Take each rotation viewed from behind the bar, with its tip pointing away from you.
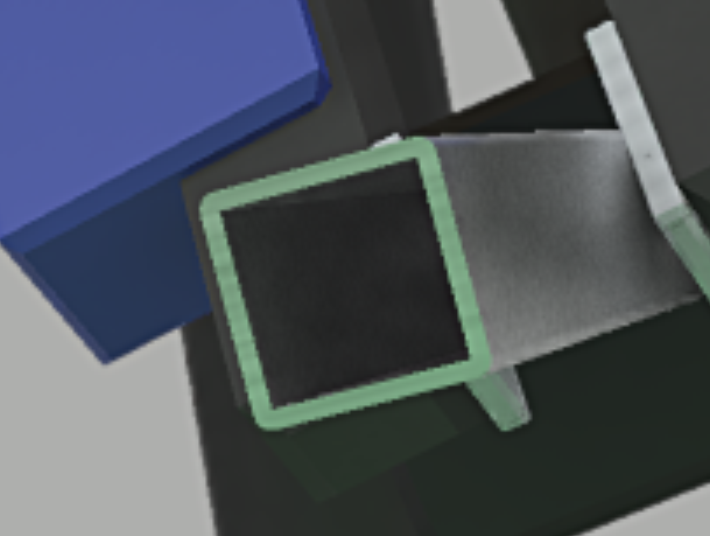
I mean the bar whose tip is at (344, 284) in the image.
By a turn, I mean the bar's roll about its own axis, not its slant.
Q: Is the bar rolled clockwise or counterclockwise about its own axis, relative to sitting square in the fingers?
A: Counterclockwise
